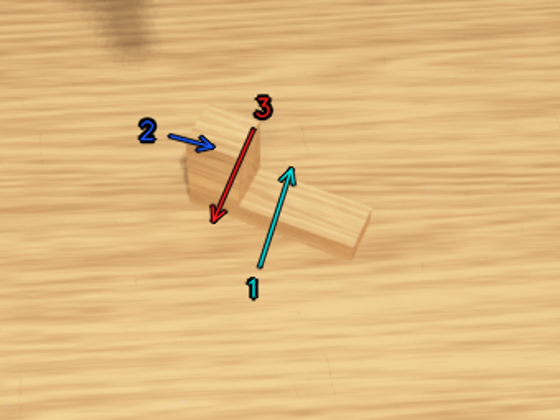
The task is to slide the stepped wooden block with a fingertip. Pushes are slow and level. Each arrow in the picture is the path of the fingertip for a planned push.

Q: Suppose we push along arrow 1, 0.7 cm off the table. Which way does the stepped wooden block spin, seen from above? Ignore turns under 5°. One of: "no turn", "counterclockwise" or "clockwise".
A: counterclockwise
